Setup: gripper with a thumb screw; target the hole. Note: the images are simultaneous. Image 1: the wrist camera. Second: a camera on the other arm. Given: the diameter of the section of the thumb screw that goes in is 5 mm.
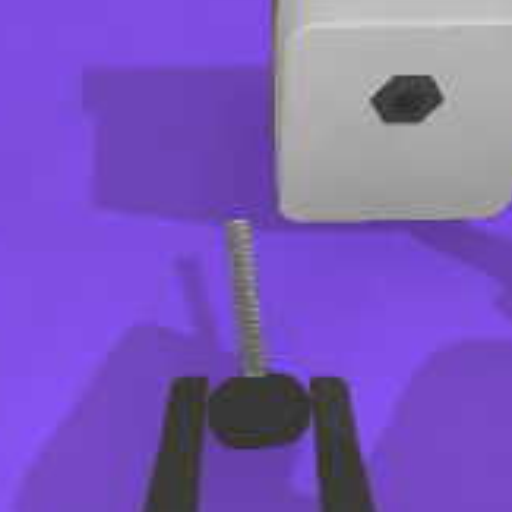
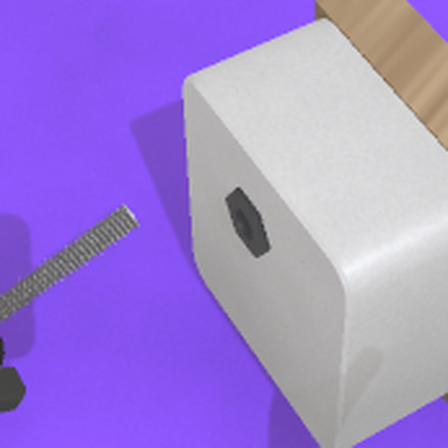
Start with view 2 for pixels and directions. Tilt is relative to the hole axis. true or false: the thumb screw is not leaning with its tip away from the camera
true

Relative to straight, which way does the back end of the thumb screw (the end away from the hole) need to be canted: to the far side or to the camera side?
Camera side

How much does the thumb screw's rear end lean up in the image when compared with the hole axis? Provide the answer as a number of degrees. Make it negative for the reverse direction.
-10.7

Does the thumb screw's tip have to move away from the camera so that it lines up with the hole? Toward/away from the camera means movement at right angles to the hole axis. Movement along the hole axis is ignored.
No

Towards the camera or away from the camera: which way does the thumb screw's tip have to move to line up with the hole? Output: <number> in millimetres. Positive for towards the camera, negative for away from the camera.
+37

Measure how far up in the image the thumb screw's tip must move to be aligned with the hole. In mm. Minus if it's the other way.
-9

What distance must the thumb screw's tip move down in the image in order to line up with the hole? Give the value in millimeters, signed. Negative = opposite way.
+9

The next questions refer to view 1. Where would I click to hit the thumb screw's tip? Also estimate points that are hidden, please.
(237,224)

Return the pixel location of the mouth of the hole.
(407,104)

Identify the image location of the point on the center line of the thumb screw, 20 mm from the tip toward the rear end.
(249,324)

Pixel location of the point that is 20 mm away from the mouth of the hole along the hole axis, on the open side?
(418,206)

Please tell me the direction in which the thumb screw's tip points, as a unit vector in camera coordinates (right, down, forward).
[-0.11, -0.98, 0.16]

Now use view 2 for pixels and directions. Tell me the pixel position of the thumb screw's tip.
(131,214)

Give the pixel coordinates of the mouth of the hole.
(243,224)

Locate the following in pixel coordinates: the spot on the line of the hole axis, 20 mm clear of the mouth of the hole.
(125,281)

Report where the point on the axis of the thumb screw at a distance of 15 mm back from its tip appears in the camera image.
(60,265)

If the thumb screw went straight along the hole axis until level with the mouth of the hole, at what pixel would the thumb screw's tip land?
(162,200)

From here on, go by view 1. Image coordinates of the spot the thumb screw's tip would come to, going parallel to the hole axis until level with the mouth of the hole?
(237,197)
